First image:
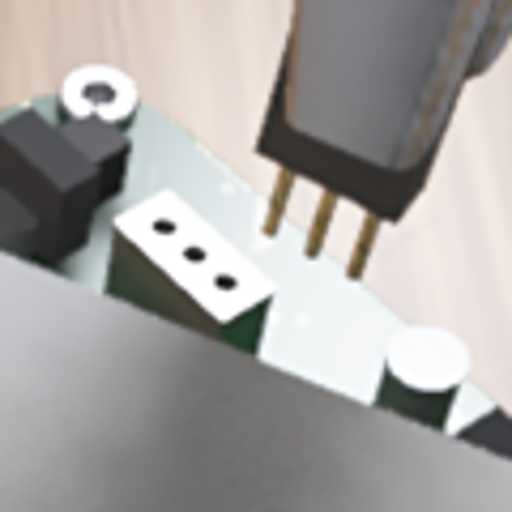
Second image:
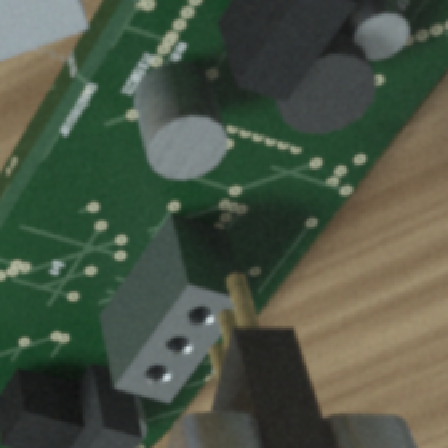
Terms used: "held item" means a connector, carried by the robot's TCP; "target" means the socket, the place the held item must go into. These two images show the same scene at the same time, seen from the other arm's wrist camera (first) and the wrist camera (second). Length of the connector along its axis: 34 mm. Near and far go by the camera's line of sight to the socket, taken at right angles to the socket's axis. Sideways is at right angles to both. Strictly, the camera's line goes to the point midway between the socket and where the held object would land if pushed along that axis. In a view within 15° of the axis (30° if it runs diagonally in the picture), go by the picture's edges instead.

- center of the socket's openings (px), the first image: (194, 254)
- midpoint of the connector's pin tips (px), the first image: (311, 253)
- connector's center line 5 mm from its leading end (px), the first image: (327, 204)
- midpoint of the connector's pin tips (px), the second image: (226, 315)
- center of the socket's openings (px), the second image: (178, 345)
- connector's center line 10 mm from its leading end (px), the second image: (251, 401)
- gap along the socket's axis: 6.3 mm
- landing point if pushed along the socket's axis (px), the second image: (212, 261)
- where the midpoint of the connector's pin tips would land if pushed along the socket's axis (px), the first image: (295, 313)

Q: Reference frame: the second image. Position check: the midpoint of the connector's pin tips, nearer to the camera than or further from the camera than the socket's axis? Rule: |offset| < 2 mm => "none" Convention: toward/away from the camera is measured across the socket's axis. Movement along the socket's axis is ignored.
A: nearer

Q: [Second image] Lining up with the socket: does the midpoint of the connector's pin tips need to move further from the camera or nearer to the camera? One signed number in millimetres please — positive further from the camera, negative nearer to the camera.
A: +8.2

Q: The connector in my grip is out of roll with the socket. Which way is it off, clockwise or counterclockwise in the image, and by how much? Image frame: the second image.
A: Counterclockwise, by 19°.

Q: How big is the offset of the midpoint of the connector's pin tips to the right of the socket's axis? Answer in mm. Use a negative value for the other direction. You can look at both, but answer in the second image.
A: +4.2

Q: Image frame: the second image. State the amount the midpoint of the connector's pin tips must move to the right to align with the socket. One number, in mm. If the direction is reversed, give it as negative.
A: -4.2

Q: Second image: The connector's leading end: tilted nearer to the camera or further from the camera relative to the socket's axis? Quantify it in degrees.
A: further, 3 degrees

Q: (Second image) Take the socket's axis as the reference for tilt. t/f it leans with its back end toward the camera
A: true

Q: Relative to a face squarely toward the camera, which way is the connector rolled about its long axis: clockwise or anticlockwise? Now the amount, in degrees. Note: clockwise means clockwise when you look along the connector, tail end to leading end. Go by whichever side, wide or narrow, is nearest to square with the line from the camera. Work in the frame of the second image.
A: clockwise, 23 degrees
